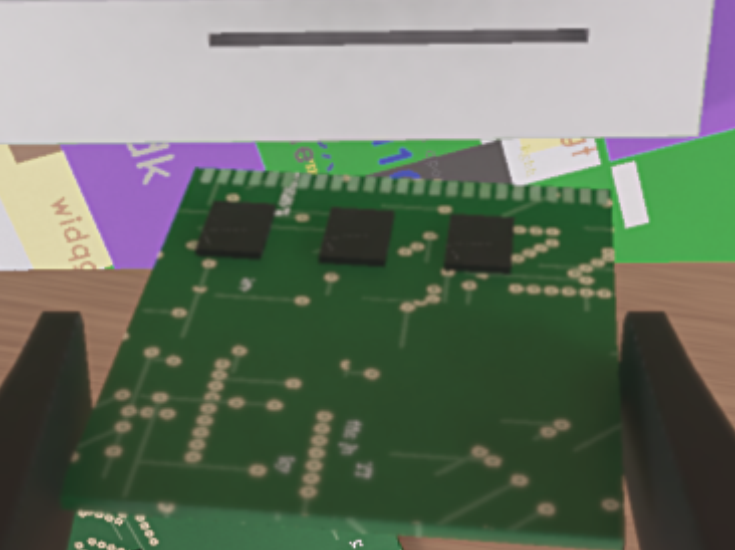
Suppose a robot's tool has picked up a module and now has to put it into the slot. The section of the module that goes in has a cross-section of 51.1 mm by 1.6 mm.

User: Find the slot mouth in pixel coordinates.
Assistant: (398, 37)
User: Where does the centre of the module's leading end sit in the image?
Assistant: (400, 182)
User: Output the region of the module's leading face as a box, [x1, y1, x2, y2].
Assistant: [199, 166, 606, 199]
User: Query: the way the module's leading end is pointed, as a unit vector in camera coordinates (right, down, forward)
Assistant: [0.11, -0.55, 0.83]
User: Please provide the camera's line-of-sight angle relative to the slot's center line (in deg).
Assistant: 22 deg
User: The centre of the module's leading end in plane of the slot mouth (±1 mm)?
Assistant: No
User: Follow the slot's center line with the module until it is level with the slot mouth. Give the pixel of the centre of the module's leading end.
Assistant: (395, 85)
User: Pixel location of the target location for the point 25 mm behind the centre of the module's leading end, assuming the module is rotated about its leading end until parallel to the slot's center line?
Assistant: (406, 288)
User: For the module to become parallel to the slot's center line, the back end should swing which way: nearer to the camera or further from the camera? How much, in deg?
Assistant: Nearer, 1 deg
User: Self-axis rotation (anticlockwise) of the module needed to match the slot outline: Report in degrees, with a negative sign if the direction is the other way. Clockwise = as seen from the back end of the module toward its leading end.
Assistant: 1
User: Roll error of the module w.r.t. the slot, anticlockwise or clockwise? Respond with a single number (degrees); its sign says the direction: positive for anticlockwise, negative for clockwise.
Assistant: -1
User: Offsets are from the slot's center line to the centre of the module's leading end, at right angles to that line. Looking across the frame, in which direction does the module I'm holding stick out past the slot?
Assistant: To the left.
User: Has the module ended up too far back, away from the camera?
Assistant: Yes
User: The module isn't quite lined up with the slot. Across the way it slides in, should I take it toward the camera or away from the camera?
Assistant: toward
